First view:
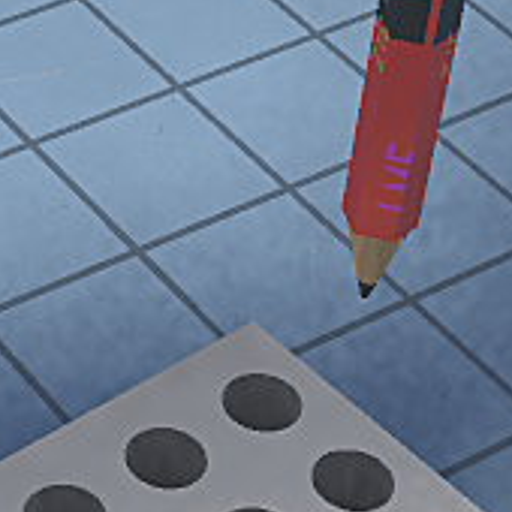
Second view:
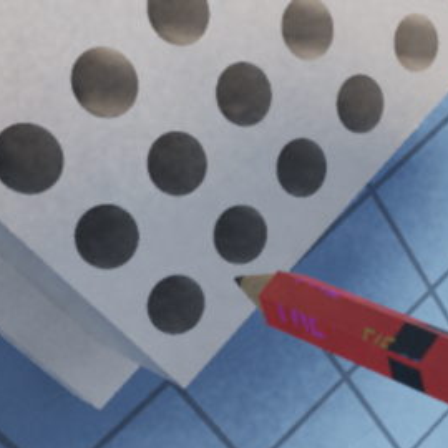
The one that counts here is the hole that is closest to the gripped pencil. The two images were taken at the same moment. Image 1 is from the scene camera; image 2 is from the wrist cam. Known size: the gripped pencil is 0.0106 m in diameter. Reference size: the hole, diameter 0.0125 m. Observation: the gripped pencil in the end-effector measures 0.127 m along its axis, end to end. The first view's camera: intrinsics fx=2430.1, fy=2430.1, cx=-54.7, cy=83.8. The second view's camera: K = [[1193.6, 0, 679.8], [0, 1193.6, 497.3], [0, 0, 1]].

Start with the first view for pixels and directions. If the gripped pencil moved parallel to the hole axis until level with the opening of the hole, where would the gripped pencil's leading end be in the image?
(328, 480)

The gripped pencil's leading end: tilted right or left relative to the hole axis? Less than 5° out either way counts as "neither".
neither

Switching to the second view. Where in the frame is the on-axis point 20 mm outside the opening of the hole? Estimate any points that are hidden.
(163, 260)

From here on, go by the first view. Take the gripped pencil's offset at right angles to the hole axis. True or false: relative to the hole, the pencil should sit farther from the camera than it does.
True

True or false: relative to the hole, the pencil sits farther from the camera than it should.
False

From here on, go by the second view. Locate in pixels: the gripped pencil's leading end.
(236, 279)

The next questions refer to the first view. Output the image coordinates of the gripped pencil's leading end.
(364, 295)

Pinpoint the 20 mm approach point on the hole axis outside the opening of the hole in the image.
(372, 385)

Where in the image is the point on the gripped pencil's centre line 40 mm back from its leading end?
(408, 70)

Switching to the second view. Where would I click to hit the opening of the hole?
(107, 236)

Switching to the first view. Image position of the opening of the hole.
(352, 480)

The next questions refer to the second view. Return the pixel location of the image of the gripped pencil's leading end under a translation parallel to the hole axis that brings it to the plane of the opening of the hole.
(126, 233)

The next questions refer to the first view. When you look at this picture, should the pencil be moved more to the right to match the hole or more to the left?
right

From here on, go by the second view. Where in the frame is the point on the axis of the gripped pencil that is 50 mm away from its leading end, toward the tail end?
(422, 356)

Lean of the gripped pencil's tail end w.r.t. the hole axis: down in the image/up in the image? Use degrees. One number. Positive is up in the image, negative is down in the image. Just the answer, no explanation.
0
